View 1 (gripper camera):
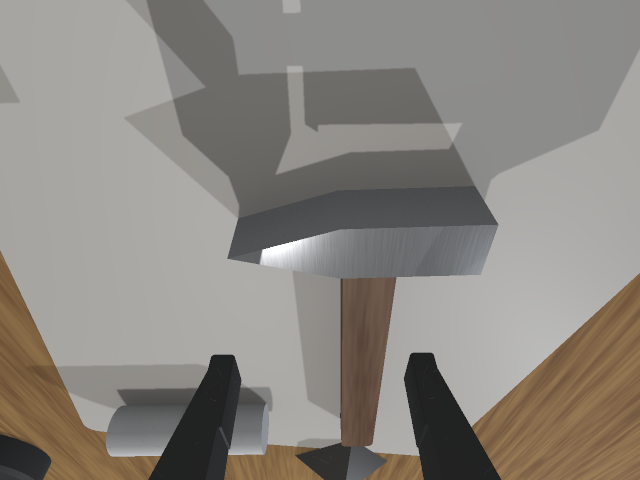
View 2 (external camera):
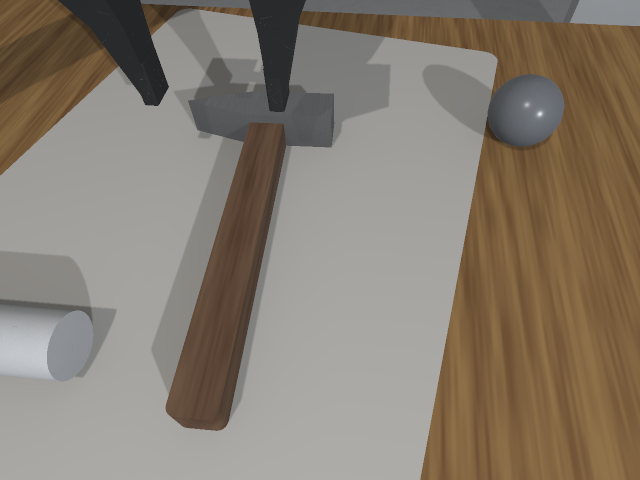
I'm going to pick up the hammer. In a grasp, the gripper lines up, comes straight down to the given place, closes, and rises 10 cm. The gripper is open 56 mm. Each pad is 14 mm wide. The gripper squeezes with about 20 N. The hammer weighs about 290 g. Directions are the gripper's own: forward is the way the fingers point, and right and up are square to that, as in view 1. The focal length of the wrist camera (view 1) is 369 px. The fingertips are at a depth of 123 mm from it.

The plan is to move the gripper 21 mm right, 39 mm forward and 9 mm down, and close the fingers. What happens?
It's held firmly, and lifts cleanly.
